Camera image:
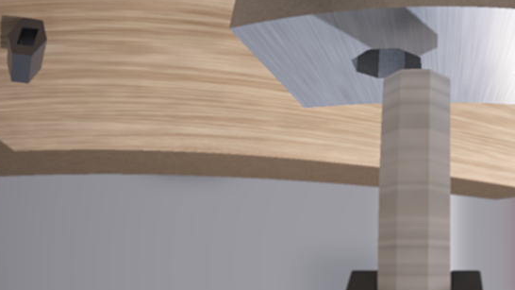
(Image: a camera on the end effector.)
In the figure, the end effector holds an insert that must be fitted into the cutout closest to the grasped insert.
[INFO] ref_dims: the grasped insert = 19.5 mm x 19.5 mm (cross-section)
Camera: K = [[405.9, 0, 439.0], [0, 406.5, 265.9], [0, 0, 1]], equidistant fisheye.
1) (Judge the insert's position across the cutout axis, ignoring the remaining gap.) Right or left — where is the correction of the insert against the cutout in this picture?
Left
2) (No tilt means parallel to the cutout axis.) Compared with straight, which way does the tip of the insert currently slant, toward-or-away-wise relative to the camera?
Away from the camera
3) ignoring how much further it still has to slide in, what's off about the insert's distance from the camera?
it's too close
